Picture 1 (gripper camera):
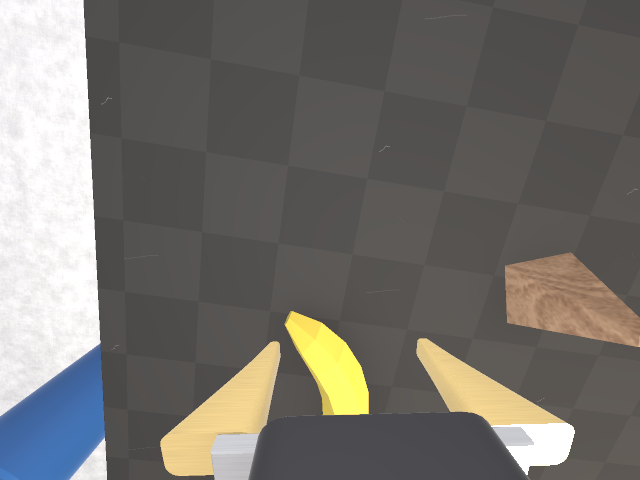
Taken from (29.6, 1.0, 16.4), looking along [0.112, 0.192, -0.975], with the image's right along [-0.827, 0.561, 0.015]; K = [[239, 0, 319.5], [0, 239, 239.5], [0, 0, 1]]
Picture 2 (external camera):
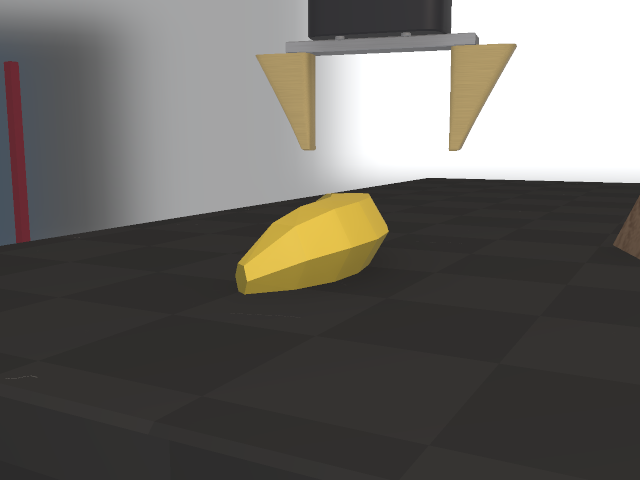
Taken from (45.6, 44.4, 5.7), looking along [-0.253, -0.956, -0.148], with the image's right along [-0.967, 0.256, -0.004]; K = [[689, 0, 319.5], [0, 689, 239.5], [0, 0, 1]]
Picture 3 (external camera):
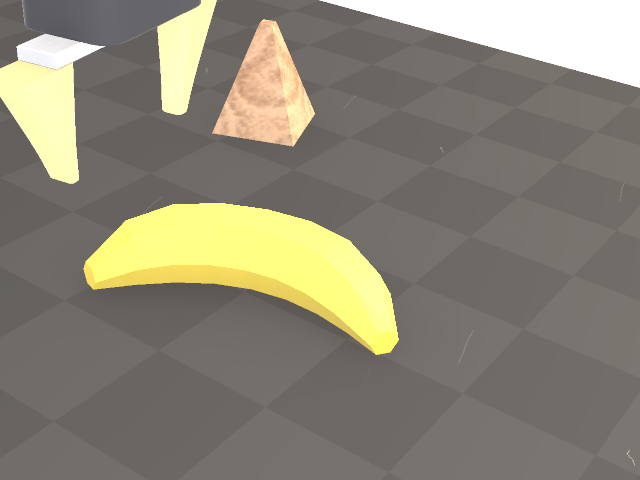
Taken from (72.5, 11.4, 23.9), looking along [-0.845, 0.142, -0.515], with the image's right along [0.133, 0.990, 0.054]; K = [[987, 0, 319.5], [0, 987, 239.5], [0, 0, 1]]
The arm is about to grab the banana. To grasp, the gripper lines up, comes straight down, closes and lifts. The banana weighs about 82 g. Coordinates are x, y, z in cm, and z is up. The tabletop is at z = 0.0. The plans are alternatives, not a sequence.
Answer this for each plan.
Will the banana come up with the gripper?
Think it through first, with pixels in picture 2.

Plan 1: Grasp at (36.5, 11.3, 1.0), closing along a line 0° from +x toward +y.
Open fingertips: (253, 235) and (398, 229)
Their height above the table: 1.0 cm
Way in: clear.
The fingers overlap it by 2.0 cm from their tips.
Width at the pads: 3.3 cm
Once gripped, the pads press on it head-on.
Weight: about 82 g
Center of mass: (333, 233), 3.6 cm horizontally from the middle of where it's gripped
The pads can hold that.
Answer: Yes

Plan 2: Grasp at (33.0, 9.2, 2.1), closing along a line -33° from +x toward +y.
Open fingertips: (313, 202) and (448, 206)
Their height above the table: 2.1 cm
Way in: clear.
Between the pads: nothing. They close 0.5 cm to the side of it.
Answer: No

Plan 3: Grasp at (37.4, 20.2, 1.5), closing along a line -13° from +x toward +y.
Open fingertips: (265, 252) and (465, 250)
Their height above the table: 1.5 cm
Way in: a finger hits the banana at (264, 241).
Answer: No

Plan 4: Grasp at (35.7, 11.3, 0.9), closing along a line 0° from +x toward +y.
Open fingertips: (268, 236) and (411, 230)
Their height above the table: 0.9 cm
Way in: clear.
The fingers overlap it by 2.1 cm from their tips.
Width at the pads: 3.3 cm
Once gripped, the pads press on it head-on.
Weight: about 82 g
Center of mass: (333, 233), 3.6 cm horizontally from the middle of where it's gripped
The pads can hold that.
Answer: Yes

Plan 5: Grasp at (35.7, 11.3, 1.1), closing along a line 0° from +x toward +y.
Open fingertips: (268, 232) and (411, 226)
Their height above the table: 1.1 cm
Way in: clear.
The fingers overlap it by 1.9 cm from their tips.
Width at the pads: 3.3 cm
Once gripped, the pads press on it head-on.
Weight: about 82 g
Center of mass: (333, 233), 3.6 cm horizontally from the middle of where it's gripped
The pads can hold that.
Answer: Yes

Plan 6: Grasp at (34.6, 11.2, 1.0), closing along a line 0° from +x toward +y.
Open fingertips: (290, 233) and (430, 227)
Their height above the table: 1.0 cm
Way in: clear.
The fingers overlap it by 2.0 cm from their tips.
Width at the pads: 3.3 cm
Once gripped, the pads press on it about 10° from head-on.
Weight: about 82 g
Center of mass: (333, 233), 3.6 cm horizontally from the middle of where it's gripped
The pads can hold that.
Answer: Yes
